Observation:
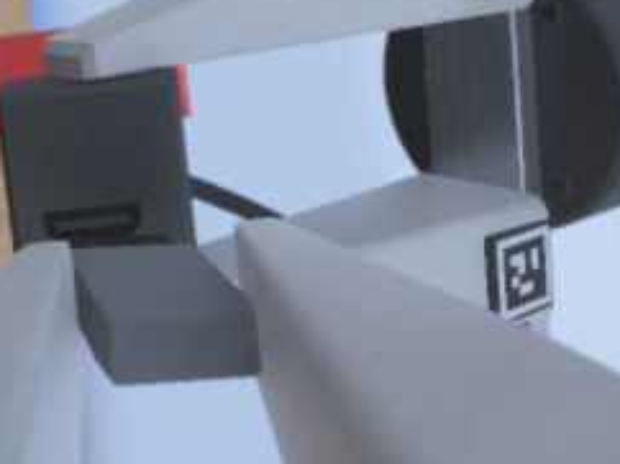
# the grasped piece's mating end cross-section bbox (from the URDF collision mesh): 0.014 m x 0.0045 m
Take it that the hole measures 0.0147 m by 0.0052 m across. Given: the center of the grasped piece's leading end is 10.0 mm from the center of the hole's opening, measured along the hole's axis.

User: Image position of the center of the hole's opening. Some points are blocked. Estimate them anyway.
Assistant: (93, 224)
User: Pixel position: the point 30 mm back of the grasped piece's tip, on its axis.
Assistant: (175, 333)
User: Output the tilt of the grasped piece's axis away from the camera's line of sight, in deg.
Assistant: 21 degrees
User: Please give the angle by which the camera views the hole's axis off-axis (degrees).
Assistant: 18 degrees
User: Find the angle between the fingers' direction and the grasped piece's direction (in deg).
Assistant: 13 degrees
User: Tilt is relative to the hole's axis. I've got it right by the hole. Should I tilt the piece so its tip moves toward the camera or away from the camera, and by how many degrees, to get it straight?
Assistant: Tip toward the camera, 2°
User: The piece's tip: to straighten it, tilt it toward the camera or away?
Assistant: Toward, by 2°.
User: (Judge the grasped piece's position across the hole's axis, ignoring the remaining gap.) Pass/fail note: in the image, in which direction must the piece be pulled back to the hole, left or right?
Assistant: Left
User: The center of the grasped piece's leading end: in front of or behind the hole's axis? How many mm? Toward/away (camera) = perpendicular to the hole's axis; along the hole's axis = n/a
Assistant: behind, 1 mm
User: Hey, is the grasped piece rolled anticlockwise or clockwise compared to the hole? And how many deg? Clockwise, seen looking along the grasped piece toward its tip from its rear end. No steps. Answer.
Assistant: clockwise, 8 degrees
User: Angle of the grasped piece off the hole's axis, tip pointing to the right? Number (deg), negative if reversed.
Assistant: -13
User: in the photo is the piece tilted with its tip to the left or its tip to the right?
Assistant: left
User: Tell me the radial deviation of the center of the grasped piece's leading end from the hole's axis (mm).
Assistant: 3 mm
